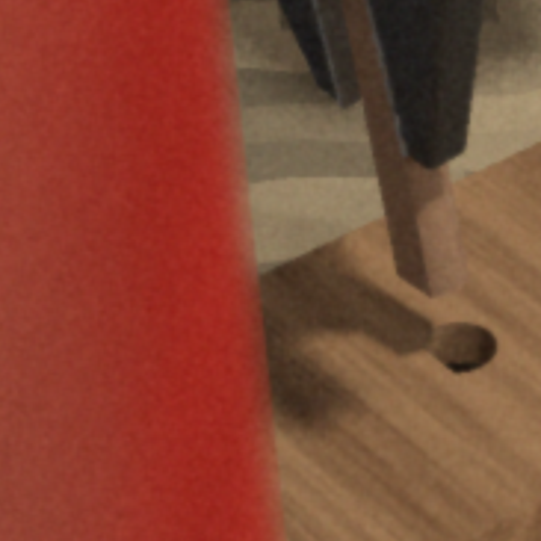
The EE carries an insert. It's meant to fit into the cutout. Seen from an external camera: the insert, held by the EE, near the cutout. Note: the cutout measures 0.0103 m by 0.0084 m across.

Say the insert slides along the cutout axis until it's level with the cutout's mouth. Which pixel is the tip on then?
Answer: [439, 356]

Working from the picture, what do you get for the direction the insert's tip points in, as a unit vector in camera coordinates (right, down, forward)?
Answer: [0.06, 0.75, 0.66]

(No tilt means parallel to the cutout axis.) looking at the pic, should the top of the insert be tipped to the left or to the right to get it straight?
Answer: right

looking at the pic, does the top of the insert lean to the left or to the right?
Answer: left

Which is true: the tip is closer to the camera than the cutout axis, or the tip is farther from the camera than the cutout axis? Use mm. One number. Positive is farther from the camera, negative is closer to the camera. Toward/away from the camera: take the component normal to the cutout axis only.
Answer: -1.6

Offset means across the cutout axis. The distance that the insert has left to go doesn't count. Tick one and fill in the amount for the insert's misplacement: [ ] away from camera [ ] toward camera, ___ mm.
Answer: Toward camera, 1.6 mm

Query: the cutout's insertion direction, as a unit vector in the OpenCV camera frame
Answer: [-0.04, 0.70, 0.71]

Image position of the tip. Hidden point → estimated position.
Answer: [431, 278]

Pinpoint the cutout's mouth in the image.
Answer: [455, 346]

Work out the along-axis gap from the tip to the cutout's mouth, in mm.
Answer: 12.1 mm
